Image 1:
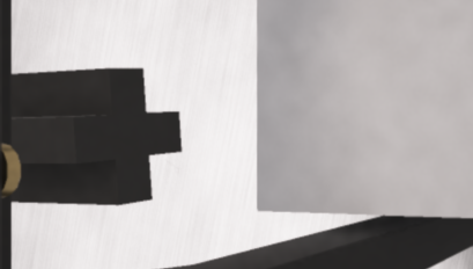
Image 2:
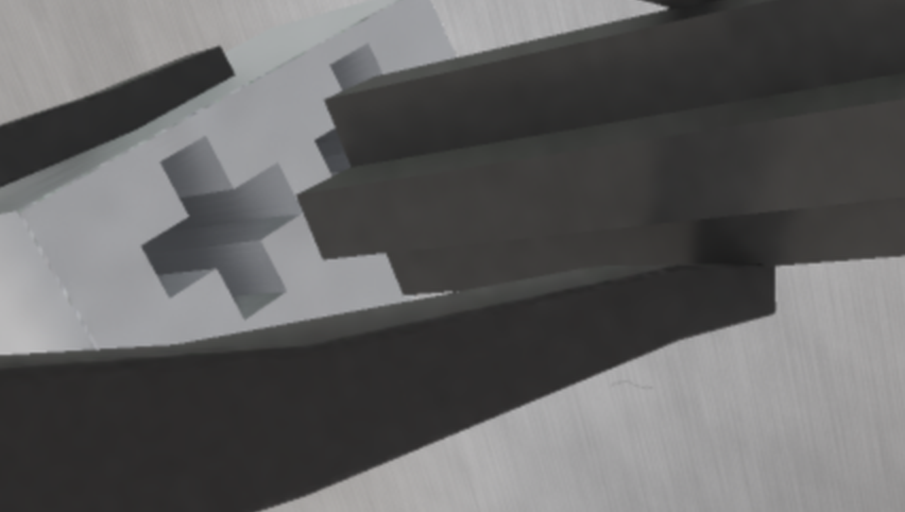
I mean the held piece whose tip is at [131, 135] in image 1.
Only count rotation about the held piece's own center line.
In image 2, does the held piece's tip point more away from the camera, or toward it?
away

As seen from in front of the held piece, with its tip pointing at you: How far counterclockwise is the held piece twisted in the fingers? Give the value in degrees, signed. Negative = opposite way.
-24

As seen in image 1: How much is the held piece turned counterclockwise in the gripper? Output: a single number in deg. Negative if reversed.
-24

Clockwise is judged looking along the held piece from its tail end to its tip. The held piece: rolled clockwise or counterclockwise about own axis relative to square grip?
counterclockwise

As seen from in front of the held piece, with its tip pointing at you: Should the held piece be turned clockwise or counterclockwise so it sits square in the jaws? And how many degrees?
24 degrees counterclockwise
